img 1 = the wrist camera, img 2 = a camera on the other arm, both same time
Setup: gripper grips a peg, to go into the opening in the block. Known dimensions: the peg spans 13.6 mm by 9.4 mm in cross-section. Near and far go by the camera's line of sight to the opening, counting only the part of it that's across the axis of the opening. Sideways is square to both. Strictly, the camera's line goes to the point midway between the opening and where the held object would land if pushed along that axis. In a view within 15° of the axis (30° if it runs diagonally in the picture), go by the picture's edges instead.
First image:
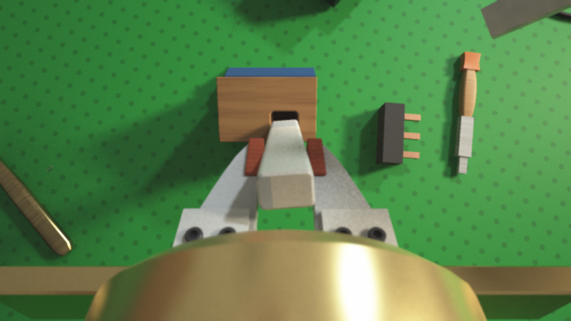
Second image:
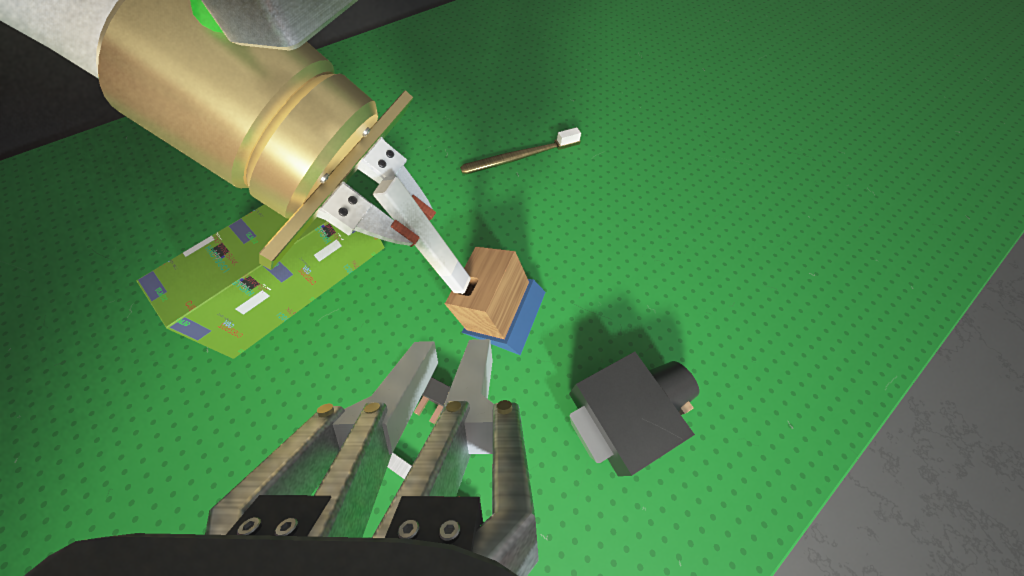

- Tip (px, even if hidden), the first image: (285, 129)
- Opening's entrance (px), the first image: (284, 121)
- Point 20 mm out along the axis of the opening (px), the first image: (284, 125)
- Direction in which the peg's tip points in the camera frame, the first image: [0.00, -0.27, 0.96]
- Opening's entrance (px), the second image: (468, 286)
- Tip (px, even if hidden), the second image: (462, 285)
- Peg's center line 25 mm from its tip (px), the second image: (445, 262)
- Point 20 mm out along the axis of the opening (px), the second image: (455, 268)
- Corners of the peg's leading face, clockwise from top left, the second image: (460, 277), (470, 278), (464, 293), (454, 292)
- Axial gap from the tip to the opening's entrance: 0.03 cm
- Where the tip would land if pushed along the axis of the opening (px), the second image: (462, 285)
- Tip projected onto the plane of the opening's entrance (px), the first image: (285, 129)

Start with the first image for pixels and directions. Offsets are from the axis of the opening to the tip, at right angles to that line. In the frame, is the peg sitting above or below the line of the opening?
Below

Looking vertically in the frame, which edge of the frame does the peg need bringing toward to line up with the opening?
The top edge

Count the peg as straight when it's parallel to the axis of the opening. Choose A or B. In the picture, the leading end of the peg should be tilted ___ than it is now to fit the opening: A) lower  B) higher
A

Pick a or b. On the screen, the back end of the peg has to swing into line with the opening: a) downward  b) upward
b

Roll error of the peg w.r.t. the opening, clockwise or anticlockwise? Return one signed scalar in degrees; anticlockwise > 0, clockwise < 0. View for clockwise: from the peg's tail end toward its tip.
4.4

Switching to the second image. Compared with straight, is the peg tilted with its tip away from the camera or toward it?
It's tilted with its tip toward the camera.

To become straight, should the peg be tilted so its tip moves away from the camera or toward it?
It should be tilted so its tip moves away from the camera.
